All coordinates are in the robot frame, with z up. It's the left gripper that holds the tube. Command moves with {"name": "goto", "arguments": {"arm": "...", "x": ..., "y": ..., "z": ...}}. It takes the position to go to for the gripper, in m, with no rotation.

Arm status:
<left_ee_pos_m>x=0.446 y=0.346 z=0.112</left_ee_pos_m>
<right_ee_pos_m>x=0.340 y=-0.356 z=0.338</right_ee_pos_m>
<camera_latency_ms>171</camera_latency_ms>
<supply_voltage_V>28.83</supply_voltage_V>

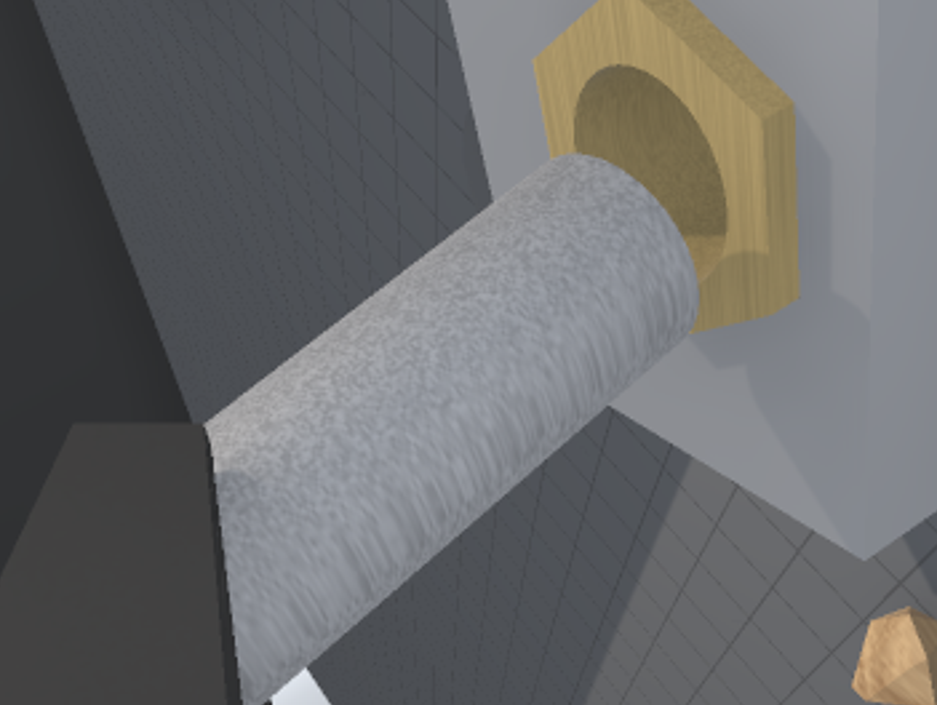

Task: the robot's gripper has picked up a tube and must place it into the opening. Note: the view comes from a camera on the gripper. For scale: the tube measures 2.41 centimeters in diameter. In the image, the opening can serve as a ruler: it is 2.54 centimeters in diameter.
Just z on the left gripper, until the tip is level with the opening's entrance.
{"name": "goto", "arguments": {"arm": "left", "x": 0.446, "y": 0.346, "z": 0.103}}
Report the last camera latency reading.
171 ms
